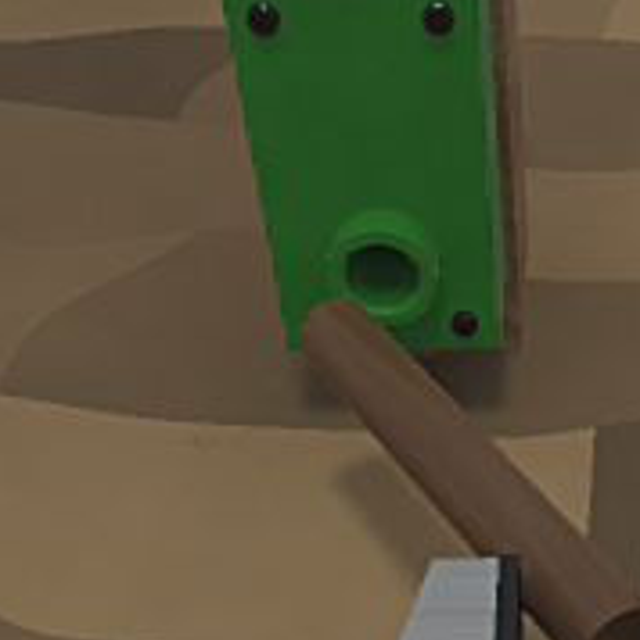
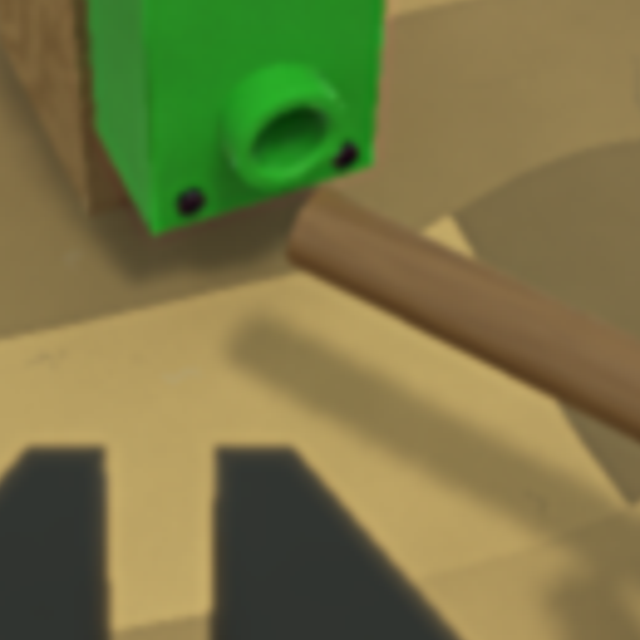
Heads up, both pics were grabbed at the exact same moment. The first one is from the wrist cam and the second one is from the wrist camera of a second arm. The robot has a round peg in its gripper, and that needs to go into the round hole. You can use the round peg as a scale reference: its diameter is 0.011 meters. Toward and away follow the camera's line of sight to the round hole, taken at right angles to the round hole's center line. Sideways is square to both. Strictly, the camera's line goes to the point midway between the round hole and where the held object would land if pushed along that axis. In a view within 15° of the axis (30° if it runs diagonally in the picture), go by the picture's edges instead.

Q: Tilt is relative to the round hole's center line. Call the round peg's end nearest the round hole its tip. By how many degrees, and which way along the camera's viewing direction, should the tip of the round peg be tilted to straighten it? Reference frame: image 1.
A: 10.7° toward the camera

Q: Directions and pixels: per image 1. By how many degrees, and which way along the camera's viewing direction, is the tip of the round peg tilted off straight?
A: 10.7° away from the camera

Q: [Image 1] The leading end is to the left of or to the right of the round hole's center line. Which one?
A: Left

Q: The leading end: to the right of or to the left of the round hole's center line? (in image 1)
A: Left

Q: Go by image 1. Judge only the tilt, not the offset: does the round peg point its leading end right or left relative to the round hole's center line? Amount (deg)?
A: Left, 29.9°

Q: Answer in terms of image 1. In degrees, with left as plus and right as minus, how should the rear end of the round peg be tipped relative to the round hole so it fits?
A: +29.9°
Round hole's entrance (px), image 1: (381, 280)
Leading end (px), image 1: (335, 332)
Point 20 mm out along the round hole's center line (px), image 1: (368, 356)
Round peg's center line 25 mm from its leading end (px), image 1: (415, 420)
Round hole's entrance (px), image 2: (292, 142)
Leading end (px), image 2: (310, 227)
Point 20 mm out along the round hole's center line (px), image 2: (357, 244)
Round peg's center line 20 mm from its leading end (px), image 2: (445, 294)
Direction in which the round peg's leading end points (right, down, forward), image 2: [-0.80, -0.41, 0.44]
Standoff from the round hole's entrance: 16.2 mm
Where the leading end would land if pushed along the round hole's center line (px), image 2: (259, 144)
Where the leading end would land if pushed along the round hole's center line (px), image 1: (347, 271)

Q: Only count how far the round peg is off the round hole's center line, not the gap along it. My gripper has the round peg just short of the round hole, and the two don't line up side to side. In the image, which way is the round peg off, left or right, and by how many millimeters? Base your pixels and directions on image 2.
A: Left, 3.9 mm
